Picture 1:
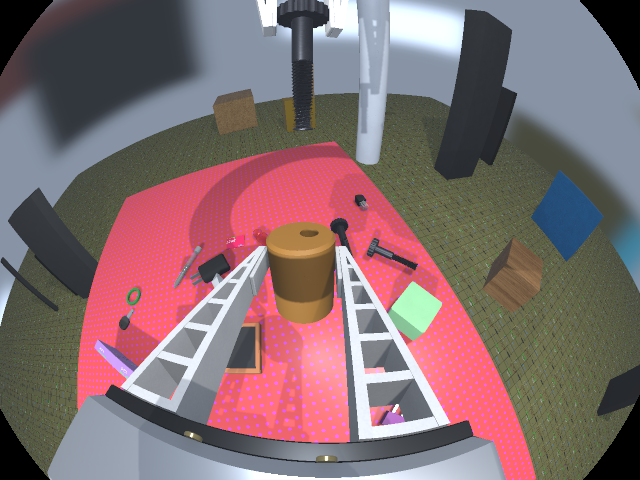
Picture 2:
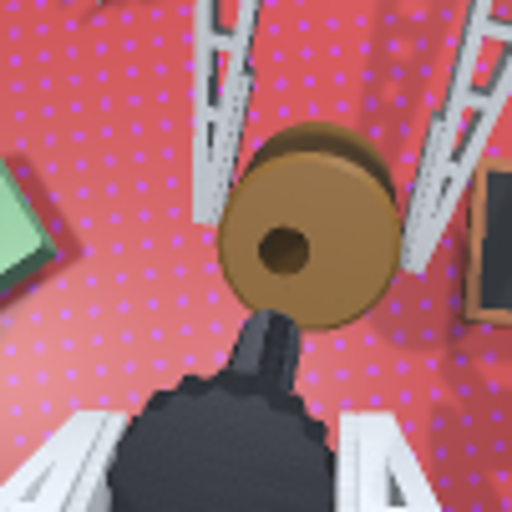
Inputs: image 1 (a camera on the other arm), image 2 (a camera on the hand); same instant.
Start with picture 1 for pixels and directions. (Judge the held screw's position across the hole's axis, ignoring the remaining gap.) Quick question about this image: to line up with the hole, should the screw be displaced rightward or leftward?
It should be displaced rightward.
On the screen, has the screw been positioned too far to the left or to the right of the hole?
It has been positioned too far to the left.
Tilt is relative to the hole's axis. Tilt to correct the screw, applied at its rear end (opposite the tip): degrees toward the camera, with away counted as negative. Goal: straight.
-3°
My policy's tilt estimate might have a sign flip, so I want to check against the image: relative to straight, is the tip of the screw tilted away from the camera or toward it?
The tip is tilted away from the camera.
